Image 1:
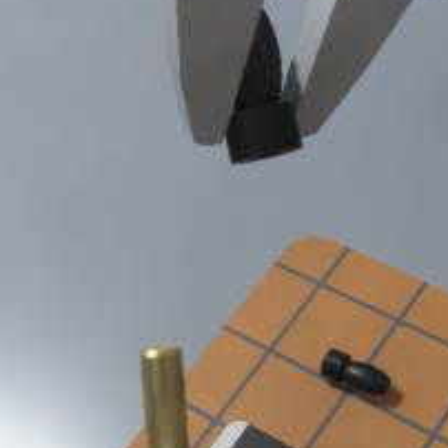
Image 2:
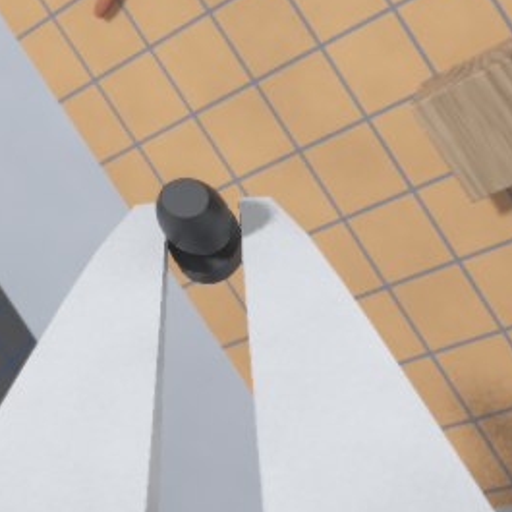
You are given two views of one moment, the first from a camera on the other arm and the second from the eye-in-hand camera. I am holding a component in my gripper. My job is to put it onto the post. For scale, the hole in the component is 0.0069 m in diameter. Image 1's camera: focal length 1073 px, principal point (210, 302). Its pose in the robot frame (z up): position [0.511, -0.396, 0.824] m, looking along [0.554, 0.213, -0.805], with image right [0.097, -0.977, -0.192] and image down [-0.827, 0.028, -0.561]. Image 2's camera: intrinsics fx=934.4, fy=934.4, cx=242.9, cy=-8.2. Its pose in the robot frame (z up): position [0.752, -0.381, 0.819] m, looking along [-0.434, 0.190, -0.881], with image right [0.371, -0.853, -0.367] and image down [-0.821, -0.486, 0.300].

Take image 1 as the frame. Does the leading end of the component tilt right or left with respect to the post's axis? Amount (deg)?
9 degrees right

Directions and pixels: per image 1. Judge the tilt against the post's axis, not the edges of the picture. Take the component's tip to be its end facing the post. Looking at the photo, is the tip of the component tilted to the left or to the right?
To the right.
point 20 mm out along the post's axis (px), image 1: (150, 218)
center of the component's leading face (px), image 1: (267, 156)

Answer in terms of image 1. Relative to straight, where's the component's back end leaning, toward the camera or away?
It's leaning away from the camera.
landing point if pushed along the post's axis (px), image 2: (212, 264)
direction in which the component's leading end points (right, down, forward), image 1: [0.23, 0.97, 0.05]

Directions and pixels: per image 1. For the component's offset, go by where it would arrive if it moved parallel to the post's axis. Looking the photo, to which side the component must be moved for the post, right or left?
Left

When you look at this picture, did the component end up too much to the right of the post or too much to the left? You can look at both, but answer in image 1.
right
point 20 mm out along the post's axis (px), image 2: (55, 368)
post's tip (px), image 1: (160, 347)

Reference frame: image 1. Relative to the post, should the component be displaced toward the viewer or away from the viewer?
Toward the viewer

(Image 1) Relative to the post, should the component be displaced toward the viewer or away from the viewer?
Toward the viewer
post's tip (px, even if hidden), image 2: (72, 369)
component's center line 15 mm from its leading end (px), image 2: (197, 223)
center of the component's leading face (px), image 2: (209, 248)
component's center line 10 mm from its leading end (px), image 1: (254, 100)
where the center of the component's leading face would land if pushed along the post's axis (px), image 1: (275, 307)

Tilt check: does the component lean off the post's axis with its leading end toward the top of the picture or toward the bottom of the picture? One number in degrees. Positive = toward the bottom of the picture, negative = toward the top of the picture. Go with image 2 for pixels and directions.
9

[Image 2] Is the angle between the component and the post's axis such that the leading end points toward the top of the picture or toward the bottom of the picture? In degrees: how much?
9 degrees down
